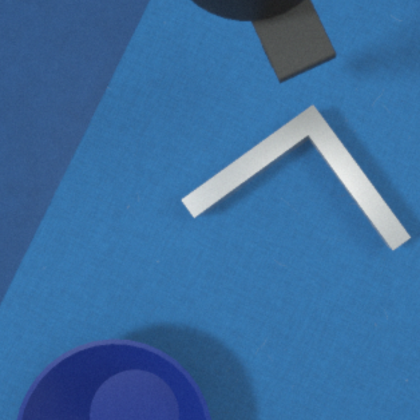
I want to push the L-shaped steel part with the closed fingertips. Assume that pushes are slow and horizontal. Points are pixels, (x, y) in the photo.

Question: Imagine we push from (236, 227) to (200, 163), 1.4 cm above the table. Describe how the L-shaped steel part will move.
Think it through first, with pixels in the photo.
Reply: In the photo, it goes mostly up.
The center of mass is at (303, 173).
The push's line passes left of the center of mass.
Pushing up, left of the center of mass, turns it clockwise.
Answer: It slides, and turns clockwise by about 25° (seen from above).
